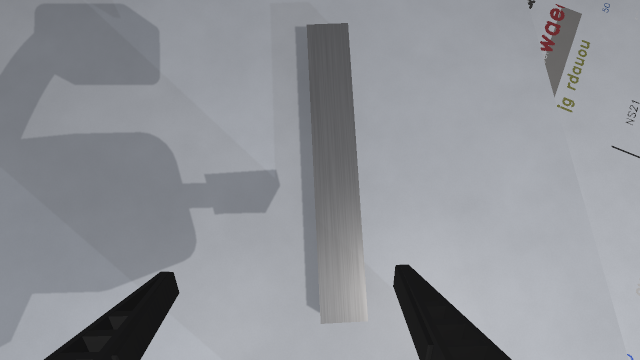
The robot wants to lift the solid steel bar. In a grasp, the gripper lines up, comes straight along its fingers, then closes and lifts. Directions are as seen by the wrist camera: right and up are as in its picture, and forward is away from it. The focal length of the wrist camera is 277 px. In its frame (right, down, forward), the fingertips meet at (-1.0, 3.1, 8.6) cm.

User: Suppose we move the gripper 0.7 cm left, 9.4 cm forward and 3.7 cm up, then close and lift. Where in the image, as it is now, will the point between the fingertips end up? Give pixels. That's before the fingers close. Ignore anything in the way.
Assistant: (292, 170)

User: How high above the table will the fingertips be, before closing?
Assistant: 1.3 cm

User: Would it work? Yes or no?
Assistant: No

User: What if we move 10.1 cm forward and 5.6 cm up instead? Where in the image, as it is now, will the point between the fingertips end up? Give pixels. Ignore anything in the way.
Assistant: (304, 142)

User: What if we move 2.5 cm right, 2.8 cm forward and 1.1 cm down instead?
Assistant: (356, 280)

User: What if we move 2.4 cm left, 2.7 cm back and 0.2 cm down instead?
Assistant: (153, 334)

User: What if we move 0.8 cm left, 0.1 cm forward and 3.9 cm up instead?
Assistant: (262, 152)
